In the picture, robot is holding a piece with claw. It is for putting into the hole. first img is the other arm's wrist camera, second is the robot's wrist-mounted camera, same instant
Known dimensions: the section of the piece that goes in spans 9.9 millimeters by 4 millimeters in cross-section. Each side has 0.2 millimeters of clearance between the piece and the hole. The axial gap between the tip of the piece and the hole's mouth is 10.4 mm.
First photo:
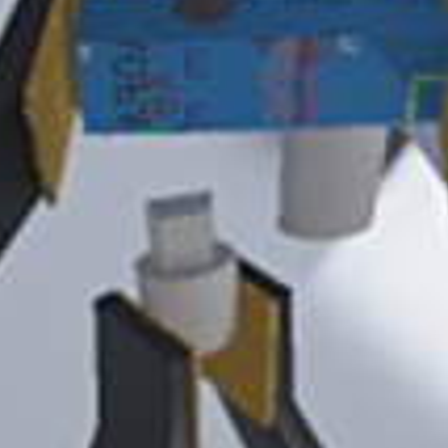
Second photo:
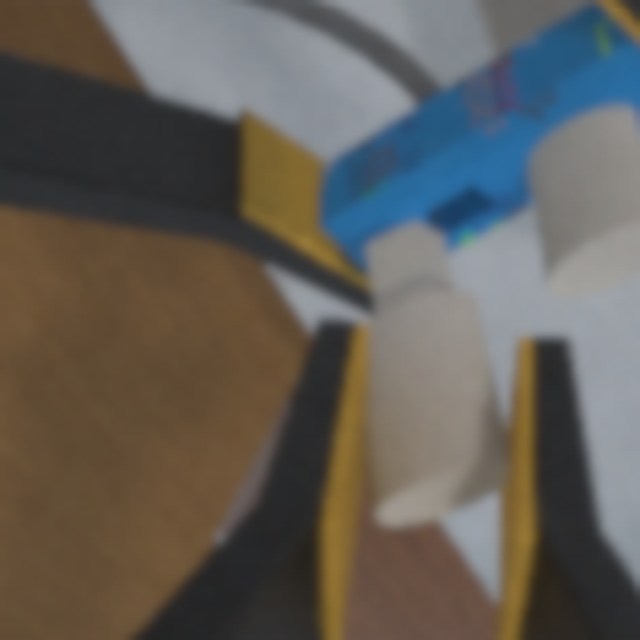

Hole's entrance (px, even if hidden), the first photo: [204, 109]
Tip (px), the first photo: [181, 205]
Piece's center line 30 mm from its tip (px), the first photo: [189, 320]
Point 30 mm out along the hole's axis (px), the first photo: [207, 263]
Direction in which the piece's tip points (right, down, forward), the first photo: [0.06, -0.76, -0.64]
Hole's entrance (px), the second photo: [457, 213]
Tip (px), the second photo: [398, 241]
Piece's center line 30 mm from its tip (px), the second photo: [436, 450]
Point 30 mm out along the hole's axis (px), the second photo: [472, 382]
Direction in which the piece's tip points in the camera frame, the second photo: [-0.19, -0.80, 0.57]
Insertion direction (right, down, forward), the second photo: [-0.09, -0.73, 0.68]
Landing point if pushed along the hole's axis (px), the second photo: [397, 188]
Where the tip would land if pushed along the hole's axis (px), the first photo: [179, 146]

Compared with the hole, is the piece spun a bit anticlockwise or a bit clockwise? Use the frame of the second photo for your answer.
clockwise

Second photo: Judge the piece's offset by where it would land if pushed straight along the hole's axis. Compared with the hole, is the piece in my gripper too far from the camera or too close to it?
It's too close to the camera.

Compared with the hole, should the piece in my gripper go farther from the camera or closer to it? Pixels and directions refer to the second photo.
It should go farther from the camera.

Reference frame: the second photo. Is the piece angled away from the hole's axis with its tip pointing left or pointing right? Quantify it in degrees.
Left, 6 degrees

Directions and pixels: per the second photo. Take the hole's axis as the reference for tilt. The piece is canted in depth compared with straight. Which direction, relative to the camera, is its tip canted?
Toward the camera

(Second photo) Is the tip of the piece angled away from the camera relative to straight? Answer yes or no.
no
